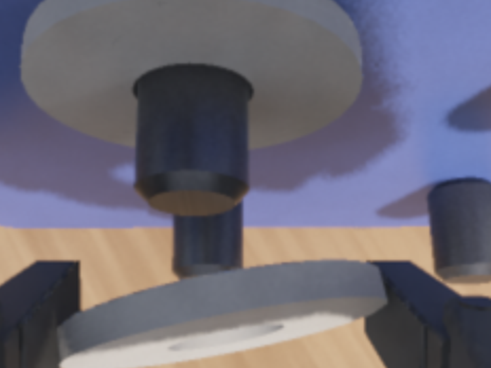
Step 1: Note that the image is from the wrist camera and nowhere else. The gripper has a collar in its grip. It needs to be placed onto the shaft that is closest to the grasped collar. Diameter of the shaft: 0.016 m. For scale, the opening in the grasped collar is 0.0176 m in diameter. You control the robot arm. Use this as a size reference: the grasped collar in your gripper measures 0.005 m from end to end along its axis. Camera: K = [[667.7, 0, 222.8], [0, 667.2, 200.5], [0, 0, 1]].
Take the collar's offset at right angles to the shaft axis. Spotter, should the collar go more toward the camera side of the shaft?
Yes
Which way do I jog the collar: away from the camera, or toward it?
toward
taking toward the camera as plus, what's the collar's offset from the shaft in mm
-12.7 mm
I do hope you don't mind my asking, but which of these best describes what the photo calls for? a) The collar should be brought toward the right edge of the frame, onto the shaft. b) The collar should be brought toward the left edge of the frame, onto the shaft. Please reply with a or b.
b
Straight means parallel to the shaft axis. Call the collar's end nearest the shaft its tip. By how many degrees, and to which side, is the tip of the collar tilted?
11° to the left
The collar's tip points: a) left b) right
a
